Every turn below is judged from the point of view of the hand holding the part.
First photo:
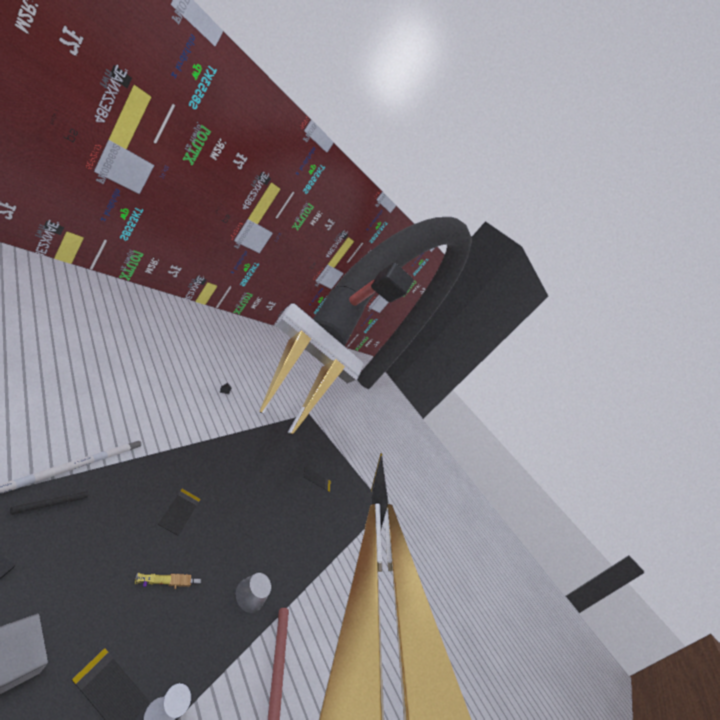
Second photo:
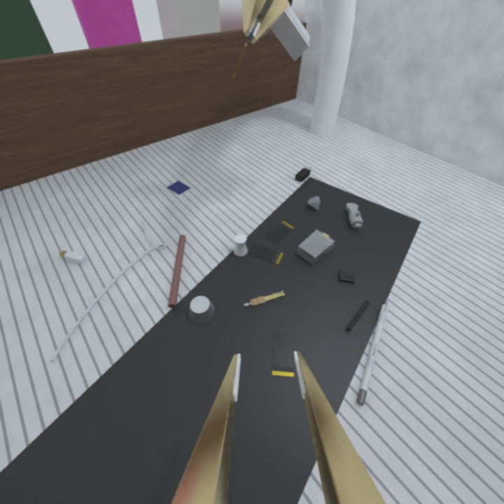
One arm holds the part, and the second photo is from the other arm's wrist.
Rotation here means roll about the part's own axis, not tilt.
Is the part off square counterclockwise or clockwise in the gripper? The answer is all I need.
clockwise
